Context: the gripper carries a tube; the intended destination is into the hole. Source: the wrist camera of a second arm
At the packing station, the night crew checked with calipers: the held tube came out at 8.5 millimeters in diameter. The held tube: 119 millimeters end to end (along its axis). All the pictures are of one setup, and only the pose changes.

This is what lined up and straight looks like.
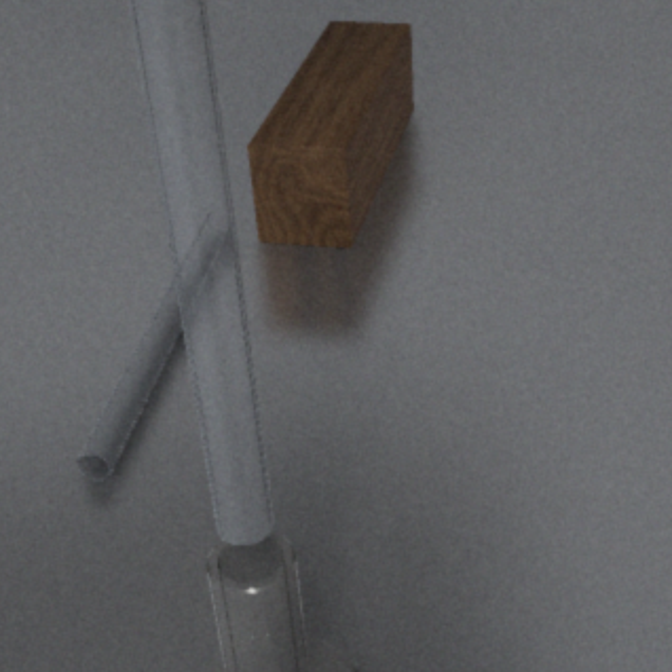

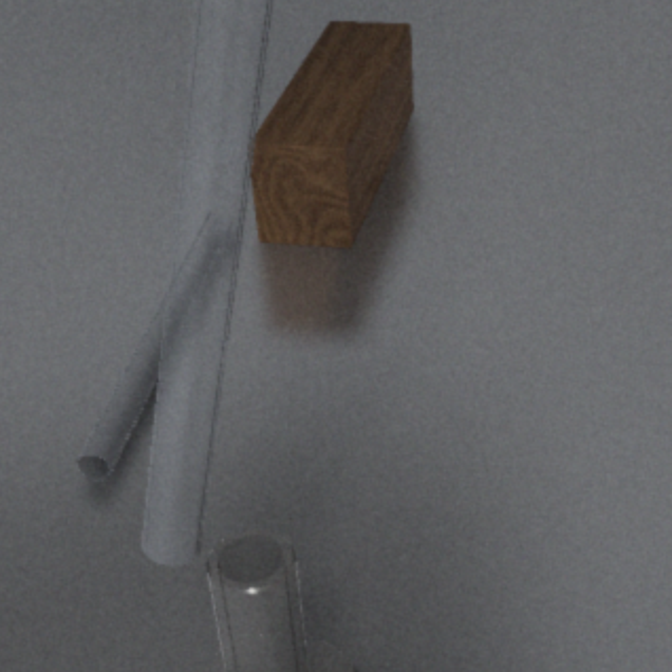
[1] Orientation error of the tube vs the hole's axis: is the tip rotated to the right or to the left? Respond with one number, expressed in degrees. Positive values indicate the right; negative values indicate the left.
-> -14
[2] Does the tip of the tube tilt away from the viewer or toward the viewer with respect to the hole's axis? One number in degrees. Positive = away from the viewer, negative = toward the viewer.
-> -2
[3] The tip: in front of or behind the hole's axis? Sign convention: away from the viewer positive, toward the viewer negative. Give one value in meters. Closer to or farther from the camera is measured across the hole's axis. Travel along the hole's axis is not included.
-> -0.003
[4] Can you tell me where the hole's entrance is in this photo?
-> [250, 558]

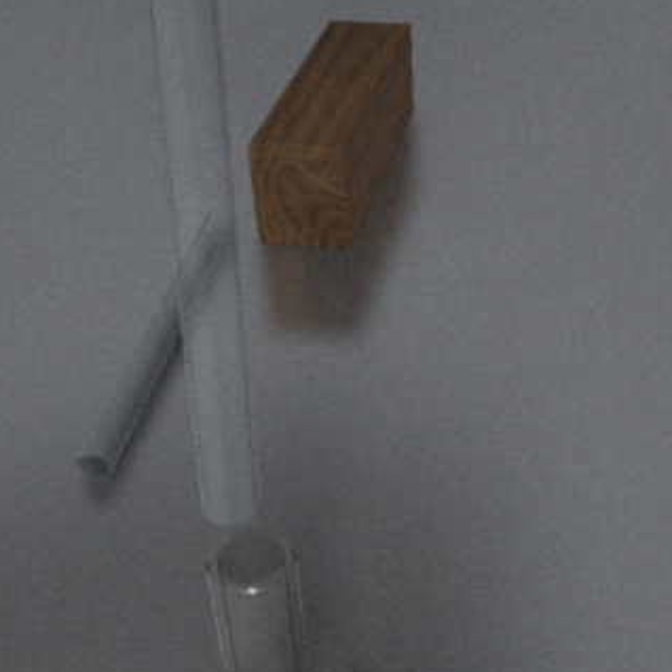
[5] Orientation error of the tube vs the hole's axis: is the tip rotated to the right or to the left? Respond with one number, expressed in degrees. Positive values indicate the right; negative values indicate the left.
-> -3
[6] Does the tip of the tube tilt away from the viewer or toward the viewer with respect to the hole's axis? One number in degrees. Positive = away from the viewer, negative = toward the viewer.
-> -5
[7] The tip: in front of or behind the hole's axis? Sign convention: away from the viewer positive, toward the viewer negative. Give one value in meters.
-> 0.002
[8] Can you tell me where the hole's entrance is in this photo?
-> [250, 558]

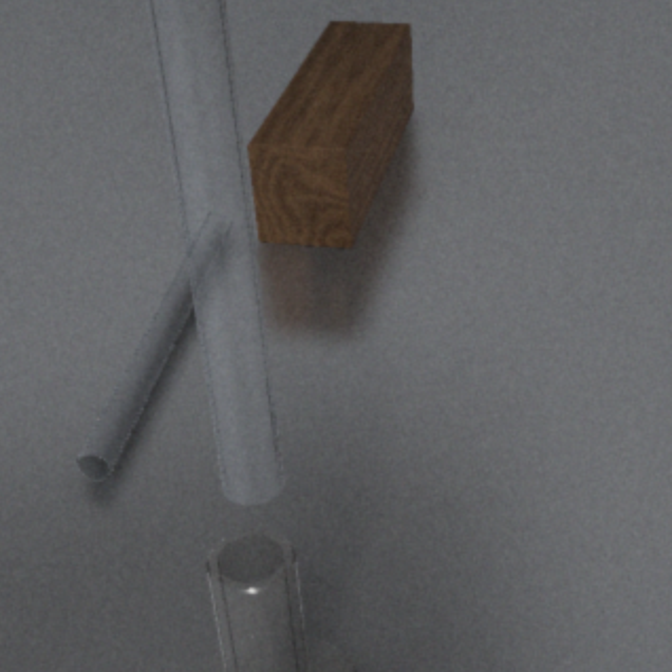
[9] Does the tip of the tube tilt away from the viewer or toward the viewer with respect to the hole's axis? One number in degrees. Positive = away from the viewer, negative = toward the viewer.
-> -3
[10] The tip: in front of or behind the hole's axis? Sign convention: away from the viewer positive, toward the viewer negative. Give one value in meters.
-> -0.006
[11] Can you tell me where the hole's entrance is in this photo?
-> [250, 558]

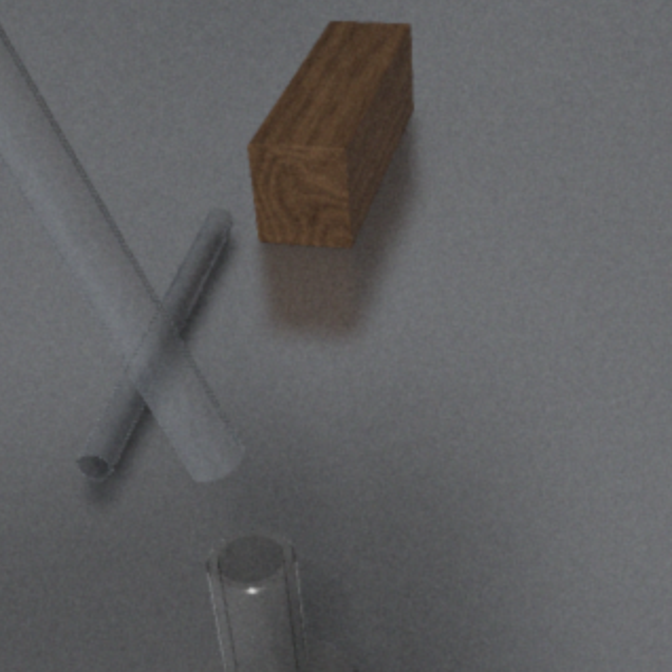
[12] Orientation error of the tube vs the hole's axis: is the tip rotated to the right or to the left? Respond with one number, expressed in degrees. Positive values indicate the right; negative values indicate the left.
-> 18
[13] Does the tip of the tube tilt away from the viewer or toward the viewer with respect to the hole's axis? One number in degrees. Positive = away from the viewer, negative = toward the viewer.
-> -7
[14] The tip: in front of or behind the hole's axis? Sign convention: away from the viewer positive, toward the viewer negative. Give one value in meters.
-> 0.001
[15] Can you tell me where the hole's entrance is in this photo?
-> [250, 558]

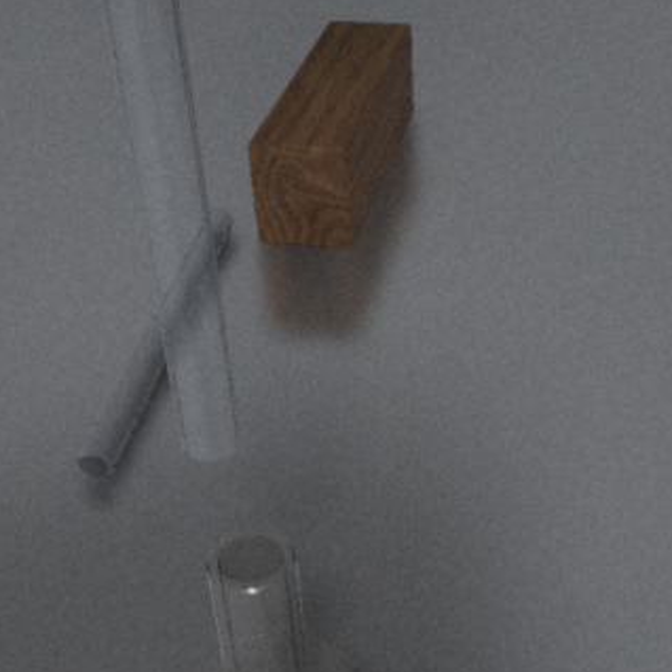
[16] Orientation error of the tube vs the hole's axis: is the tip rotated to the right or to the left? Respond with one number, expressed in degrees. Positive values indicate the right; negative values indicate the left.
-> 0
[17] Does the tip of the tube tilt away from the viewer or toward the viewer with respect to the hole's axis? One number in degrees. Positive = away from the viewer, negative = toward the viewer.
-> 0
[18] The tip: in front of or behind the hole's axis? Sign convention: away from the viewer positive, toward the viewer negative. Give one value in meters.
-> 0.001
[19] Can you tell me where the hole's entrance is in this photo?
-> [250, 558]

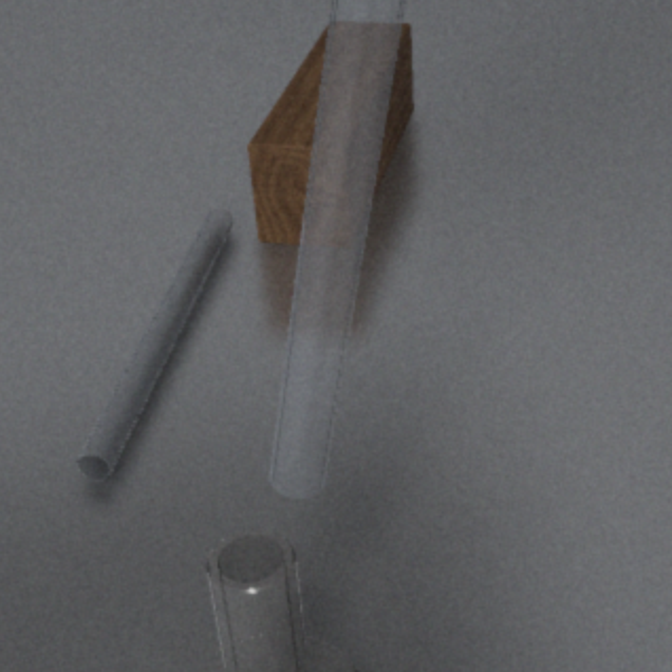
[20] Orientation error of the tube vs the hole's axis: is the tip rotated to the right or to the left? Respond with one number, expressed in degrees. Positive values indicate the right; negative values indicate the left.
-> -11
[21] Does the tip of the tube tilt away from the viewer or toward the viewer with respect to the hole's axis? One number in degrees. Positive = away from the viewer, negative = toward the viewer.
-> 3
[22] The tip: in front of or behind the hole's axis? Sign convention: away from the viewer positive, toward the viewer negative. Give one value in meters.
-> 0.008
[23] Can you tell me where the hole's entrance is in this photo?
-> [250, 558]

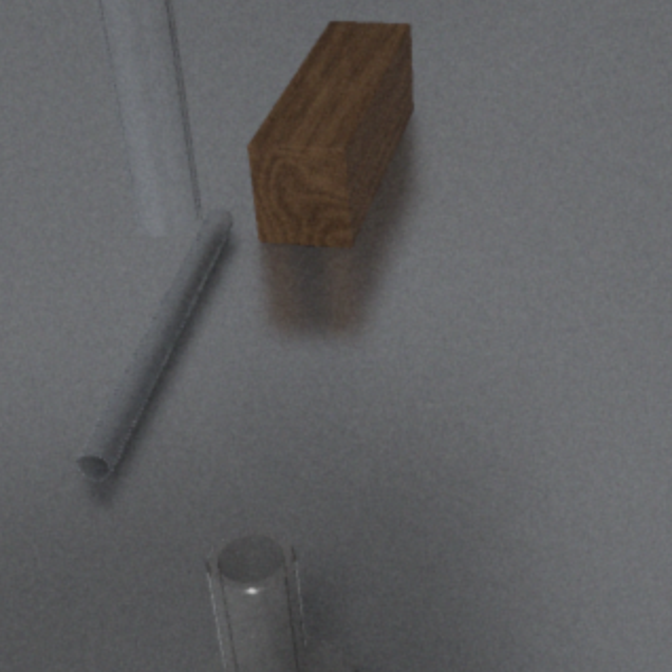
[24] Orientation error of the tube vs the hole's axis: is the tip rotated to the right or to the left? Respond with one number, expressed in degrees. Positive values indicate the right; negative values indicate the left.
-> 0
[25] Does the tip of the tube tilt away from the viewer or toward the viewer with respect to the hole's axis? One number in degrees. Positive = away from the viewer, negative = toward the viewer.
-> 0
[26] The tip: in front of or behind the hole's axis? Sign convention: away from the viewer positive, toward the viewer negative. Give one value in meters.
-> 0.003
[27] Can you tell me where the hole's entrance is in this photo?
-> [250, 558]
